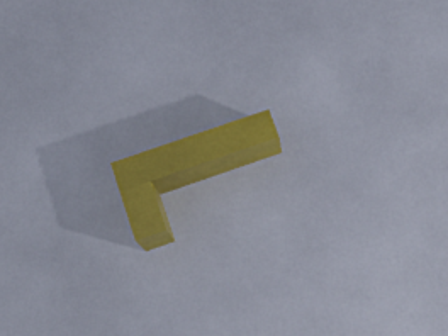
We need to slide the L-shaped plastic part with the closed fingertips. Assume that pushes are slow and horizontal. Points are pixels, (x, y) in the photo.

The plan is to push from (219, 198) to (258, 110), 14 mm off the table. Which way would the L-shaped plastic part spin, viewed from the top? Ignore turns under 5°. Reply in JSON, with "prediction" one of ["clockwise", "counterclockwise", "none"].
{"prediction": "counterclockwise"}
